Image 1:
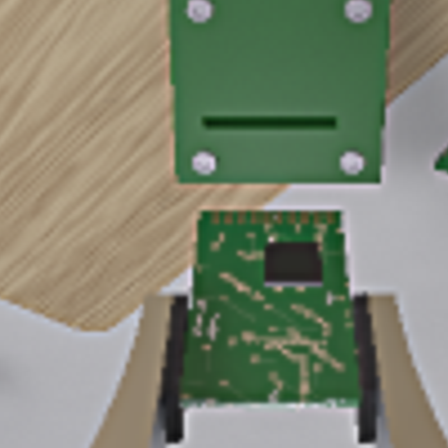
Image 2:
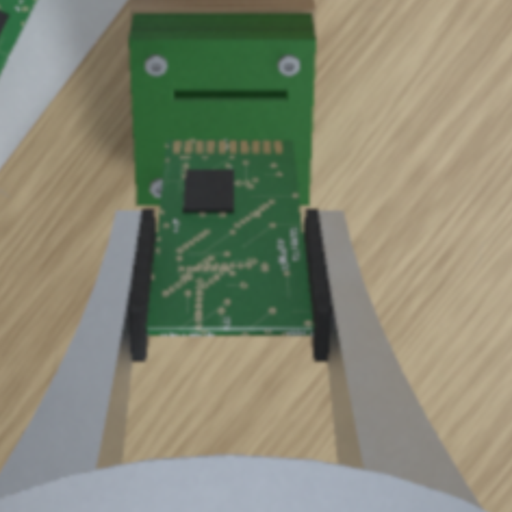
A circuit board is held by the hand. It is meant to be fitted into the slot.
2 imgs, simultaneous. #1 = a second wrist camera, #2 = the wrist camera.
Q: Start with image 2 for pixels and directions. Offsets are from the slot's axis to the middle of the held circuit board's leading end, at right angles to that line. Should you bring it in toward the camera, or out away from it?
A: Out away from it
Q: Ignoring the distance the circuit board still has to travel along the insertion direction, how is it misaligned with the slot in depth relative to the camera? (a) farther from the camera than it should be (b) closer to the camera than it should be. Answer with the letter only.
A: b
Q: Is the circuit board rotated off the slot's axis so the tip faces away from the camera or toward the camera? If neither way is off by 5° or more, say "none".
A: none
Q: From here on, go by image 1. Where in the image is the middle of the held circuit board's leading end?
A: (270,213)
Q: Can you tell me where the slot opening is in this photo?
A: (270,124)
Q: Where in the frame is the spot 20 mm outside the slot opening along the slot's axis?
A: (270,186)
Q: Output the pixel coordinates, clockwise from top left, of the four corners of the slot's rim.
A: (204,119), (336,119), (335,128), (205,128)
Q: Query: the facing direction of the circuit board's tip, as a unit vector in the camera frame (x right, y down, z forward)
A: [0.00, -0.38, 0.92]
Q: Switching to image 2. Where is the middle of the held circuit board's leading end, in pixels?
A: (229,143)
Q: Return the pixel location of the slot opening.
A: (229,95)
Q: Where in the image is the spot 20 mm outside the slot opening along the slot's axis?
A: (229,155)
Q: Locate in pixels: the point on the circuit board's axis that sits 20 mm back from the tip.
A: (229,217)
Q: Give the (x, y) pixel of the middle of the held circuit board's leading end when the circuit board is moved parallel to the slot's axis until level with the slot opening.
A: (229,78)
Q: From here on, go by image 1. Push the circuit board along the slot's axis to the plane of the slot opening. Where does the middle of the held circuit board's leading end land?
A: (270,143)
